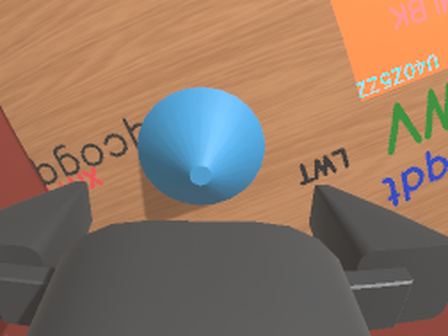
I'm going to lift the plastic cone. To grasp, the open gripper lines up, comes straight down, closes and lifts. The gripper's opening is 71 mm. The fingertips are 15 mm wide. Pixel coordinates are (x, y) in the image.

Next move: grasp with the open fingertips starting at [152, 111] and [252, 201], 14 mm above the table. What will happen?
It slips out of the fingers as they lift.
